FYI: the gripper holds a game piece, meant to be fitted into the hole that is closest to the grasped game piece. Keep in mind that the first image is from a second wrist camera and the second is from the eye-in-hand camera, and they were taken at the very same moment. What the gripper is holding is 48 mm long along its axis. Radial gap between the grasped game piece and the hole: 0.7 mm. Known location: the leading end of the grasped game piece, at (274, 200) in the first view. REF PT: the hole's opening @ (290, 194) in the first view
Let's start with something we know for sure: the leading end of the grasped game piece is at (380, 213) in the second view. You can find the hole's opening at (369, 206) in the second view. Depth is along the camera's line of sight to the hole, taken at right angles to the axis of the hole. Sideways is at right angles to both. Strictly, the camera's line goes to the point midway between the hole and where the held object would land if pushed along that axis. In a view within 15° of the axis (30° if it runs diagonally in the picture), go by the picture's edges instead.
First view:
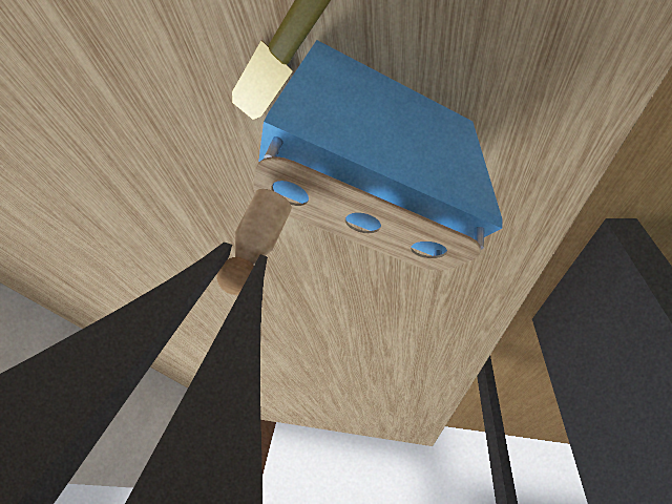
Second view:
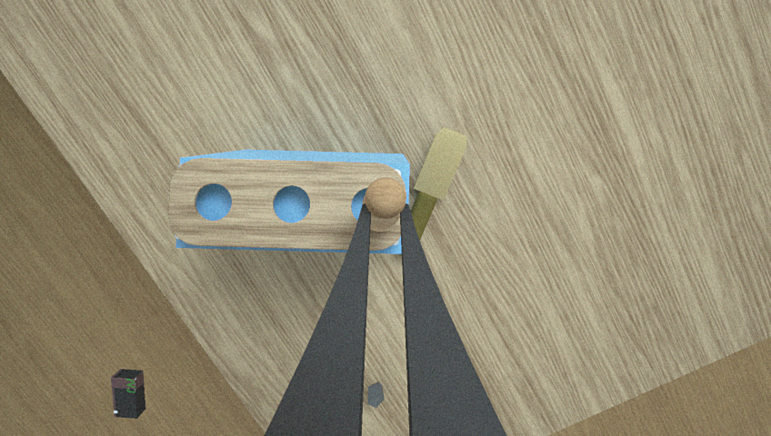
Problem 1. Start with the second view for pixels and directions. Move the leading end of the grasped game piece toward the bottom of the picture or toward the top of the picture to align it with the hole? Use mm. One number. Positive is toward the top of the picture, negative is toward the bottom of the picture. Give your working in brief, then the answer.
Leading end at (380, 213), hole at (369, 206)
Gap along the axis ≈ 9.2 mm
Pushed straight in, it lands at (380, 214)
Its miss has a component of 8.2 px toward the bottom of the picture
Scale that way ≈ 1.9 px/mm
Offset = 8.2 / 1.9 = 4.3 mm
Final answer: 4.3
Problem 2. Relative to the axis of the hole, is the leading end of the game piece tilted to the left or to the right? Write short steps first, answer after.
Leading end at (380, 213)
30 mm back along its center line: (384, 202)
If it were straight, that would be at (379, 210)
The difference has a component of 4.6 px to the right
At about 2.36 px/mm, that's 4.6 / 2.36 = 1.9 mm
Its back end leans asin(1.9 / 30) = 4° that way, so its leading end points to the left
Final answer: left
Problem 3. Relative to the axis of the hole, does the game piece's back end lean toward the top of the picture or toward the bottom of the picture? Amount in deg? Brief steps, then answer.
Leading end at (380, 213)
30 mm back along its center line: (384, 202)
If it were straight, that would be at (379, 210)
The difference has a component of 7.5 px toward the top of the picture
At about 2.35 px/mm, that's 7.5 / 2.35 = 3.2 mm
Its back end leans asin(3.2 / 30) = 6° that way, so its leading end points toward the bottom of the picture
Final answer: up, 6°
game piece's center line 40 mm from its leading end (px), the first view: (237, 275)
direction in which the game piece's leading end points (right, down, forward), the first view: [0.33, -0.88, 0.33]
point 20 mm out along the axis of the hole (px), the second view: (368, 203)
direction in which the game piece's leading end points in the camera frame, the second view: [-0.07, 0.14, 0.99]
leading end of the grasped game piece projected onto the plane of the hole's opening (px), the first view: (280, 185)
